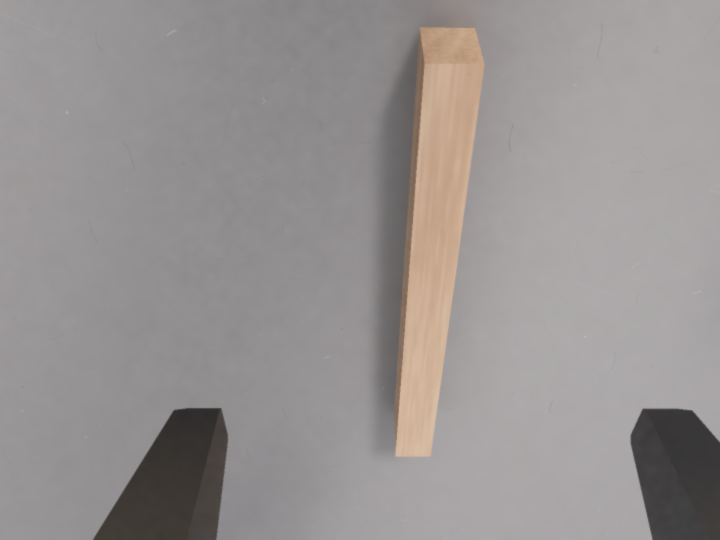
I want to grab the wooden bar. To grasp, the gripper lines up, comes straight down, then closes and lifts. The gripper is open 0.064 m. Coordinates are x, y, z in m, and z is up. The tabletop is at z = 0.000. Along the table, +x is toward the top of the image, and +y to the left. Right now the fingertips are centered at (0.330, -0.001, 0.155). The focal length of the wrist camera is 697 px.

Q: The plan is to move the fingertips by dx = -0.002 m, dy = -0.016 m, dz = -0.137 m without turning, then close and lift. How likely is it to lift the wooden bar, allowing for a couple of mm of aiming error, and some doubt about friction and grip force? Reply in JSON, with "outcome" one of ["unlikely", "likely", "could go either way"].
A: {"outcome": "could go either way"}
